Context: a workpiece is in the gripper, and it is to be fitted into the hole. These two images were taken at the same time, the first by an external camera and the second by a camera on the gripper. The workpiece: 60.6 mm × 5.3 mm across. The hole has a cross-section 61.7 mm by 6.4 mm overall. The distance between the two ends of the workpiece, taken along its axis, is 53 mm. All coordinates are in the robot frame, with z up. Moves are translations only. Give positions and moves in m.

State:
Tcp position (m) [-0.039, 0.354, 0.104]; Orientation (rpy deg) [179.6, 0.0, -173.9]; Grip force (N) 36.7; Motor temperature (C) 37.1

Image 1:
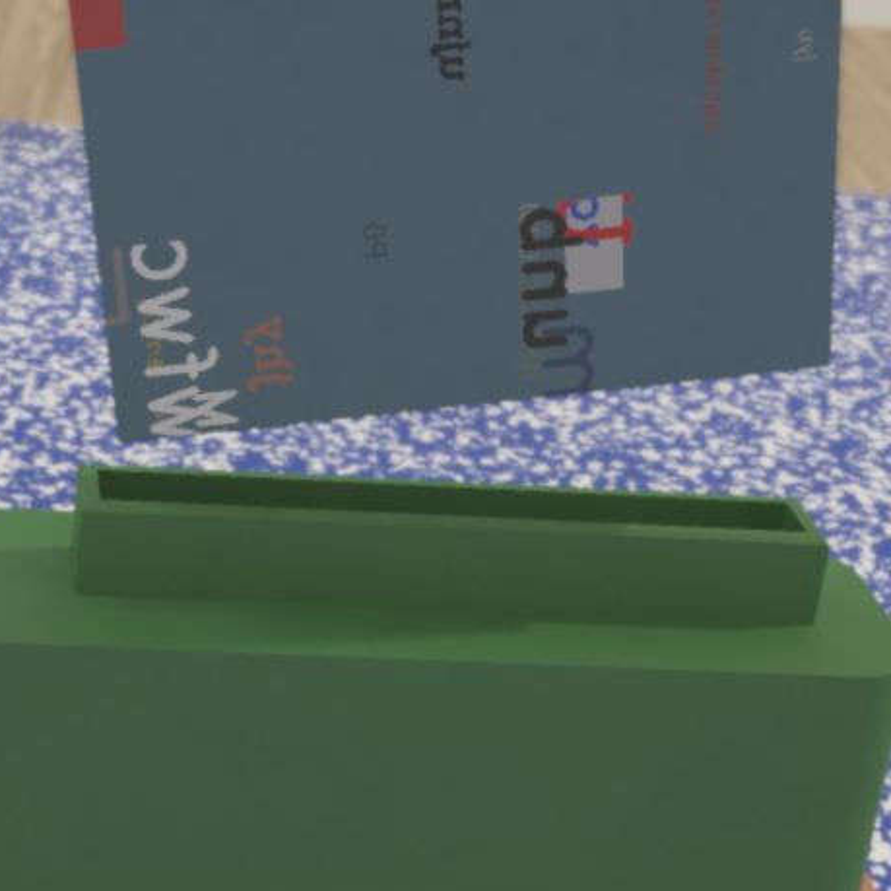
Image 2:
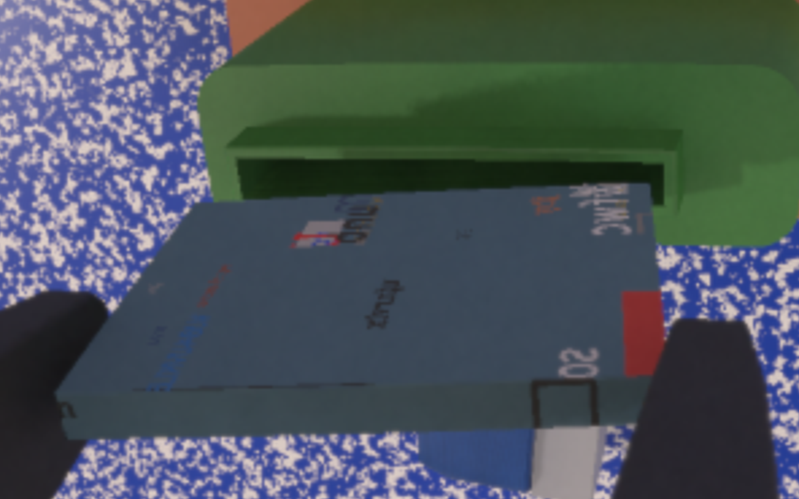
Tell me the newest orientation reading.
[179.6, 0.0, -173.9]
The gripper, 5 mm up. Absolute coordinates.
[-0.039, 0.354, 0.109]
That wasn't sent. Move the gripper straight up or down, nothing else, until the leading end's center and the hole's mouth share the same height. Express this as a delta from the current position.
[0.000, 0.000, -0.010]
